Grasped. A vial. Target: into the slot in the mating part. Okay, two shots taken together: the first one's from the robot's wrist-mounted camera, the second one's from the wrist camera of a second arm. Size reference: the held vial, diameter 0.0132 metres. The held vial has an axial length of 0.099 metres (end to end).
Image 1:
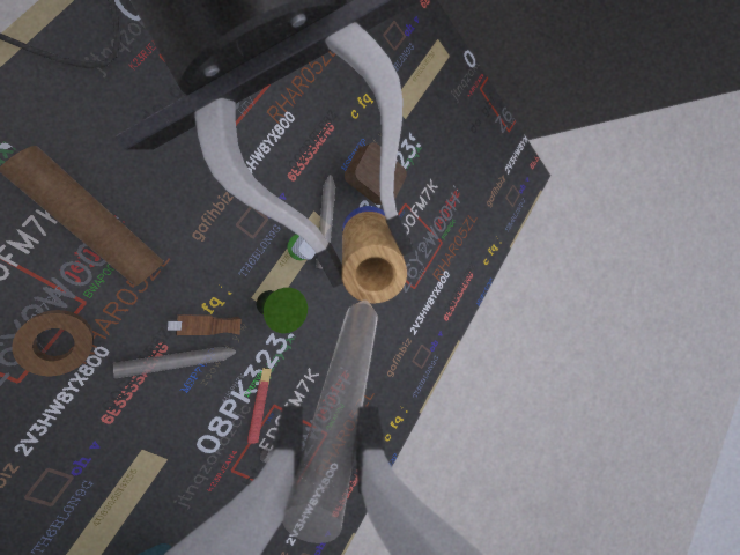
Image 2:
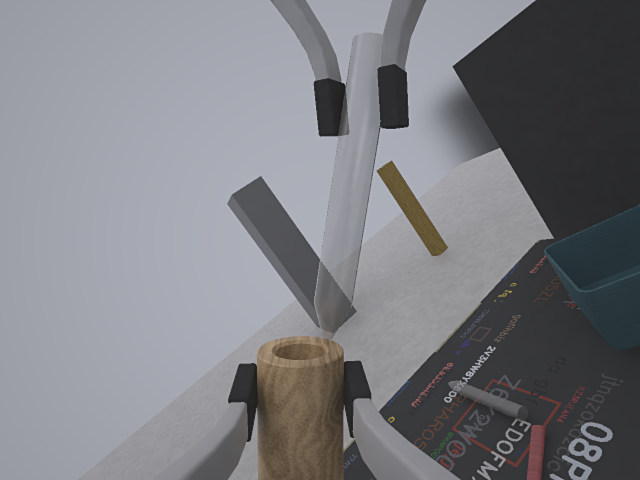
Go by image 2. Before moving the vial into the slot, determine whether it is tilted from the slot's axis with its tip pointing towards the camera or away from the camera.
away
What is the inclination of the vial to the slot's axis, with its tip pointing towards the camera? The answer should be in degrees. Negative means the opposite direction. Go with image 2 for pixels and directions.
-4.8
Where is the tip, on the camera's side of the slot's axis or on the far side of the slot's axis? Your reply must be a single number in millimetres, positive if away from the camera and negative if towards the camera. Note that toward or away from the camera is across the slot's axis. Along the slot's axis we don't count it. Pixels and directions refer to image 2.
+10.4
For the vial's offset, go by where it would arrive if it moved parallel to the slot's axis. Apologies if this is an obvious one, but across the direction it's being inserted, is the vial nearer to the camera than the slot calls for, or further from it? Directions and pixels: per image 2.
further
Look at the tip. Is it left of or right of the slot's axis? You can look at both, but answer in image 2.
right
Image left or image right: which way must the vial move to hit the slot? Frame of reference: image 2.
Image left
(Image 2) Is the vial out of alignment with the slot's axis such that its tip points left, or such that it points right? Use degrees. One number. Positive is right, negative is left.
-8.3
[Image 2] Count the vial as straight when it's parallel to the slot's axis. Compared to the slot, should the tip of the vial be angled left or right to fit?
Right.
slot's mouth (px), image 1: (374, 275)
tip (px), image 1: (365, 303)
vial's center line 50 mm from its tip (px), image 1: (346, 378)
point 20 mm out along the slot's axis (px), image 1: (378, 299)
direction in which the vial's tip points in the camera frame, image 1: [0.11, -0.43, 0.89]
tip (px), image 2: (327, 337)
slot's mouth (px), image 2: (300, 349)
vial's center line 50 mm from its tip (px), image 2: (349, 195)
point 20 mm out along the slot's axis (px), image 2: (300, 287)
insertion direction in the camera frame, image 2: [0.00, 1.00, 0.04]
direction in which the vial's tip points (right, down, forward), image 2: [-0.14, 0.98, 0.12]
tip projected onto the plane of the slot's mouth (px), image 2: (327, 338)
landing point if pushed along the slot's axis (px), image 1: (365, 302)
